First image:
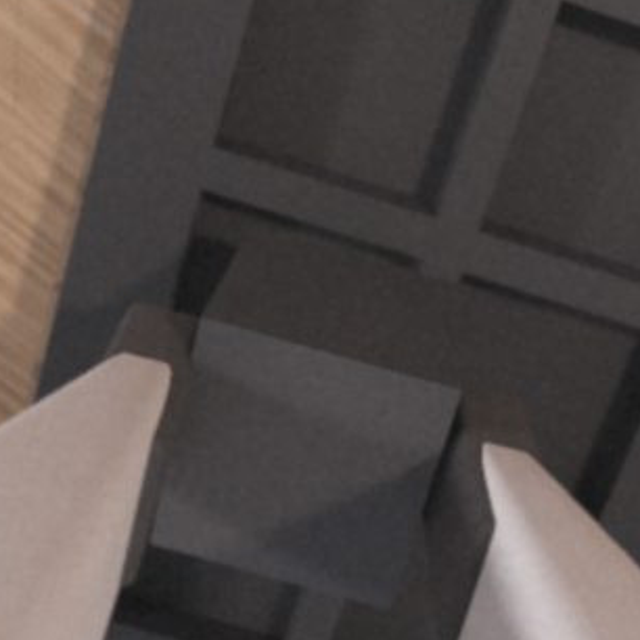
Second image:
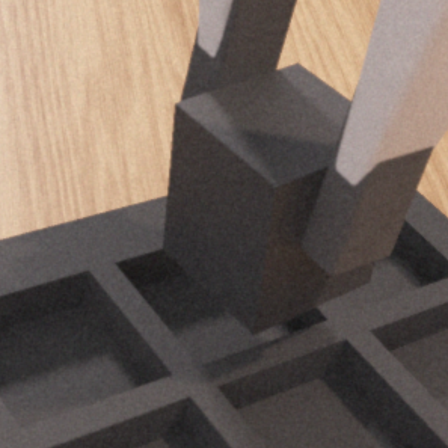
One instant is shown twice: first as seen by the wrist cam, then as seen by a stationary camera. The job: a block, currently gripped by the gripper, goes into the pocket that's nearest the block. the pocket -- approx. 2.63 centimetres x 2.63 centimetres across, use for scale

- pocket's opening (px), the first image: (279, 329)
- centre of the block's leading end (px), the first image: (333, 355)
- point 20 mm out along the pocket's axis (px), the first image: (265, 390)
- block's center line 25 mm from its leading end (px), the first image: (303, 456)
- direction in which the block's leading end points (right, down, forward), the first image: [0.11, -0.43, 0.90]
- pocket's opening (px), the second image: (220, 291)
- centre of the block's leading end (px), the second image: (265, 266)
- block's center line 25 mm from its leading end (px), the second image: (285, 137)
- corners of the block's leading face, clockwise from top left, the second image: (162, 249), (276, 204), (370, 282), (253, 336)
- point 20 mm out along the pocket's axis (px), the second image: (244, 197)
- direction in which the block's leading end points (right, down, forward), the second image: [-0.08, 0.77, 0.64]
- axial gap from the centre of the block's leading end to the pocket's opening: 10 mm
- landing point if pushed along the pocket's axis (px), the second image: (253, 311)
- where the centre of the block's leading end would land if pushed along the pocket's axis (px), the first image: (336, 327)
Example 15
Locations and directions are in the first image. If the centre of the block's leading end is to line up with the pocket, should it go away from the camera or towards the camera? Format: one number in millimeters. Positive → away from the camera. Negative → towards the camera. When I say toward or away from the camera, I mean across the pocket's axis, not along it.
+2
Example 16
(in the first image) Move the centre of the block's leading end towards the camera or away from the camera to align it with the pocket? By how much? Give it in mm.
away, 2 mm
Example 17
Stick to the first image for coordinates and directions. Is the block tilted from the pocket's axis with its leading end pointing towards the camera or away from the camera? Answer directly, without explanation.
towards
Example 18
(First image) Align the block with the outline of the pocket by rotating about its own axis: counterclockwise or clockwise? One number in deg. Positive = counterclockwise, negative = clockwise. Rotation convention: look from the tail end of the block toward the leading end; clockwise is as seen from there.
-3
